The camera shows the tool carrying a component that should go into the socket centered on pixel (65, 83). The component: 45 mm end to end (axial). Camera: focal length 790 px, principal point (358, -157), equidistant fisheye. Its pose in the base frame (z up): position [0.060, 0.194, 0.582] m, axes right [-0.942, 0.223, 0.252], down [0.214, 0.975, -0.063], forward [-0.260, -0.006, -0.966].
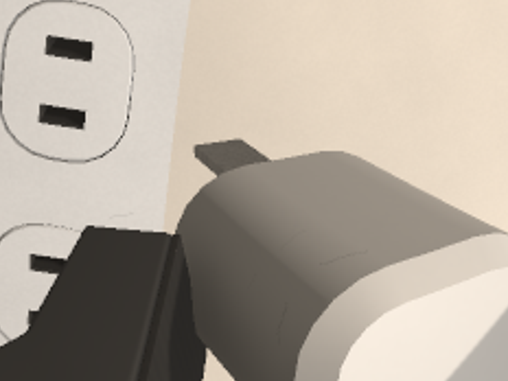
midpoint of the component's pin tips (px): (217, 192)
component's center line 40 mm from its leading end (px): (408, 345)
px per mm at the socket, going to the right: 5.5
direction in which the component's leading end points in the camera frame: [-0.55, 0.01, 0.83]
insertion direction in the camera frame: [-0.25, 0.06, 0.97]
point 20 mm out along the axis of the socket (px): (51, 113)
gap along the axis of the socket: 42.7 mm
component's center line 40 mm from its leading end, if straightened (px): (262, 361)
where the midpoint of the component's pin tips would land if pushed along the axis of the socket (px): (197, 106)
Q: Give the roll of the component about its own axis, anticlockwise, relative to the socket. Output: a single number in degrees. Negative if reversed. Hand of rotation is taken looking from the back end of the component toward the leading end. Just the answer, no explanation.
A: +8
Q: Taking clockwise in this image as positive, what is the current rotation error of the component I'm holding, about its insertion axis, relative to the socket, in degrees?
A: -8°
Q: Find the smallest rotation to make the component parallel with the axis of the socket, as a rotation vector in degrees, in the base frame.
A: [7, 18, 0]
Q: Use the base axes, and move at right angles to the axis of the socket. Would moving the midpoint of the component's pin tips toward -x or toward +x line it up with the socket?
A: +x
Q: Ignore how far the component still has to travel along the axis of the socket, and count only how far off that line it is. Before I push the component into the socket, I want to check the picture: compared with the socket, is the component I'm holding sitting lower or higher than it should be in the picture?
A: lower
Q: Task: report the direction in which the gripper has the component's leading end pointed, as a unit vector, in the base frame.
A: [0.31, -0.12, -0.94]
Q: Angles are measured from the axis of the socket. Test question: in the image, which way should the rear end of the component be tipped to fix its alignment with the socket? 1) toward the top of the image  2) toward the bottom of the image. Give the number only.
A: 1
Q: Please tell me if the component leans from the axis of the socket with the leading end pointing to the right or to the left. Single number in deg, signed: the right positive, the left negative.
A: -19
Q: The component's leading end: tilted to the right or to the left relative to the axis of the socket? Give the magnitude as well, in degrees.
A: left, 19°
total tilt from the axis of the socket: 19°
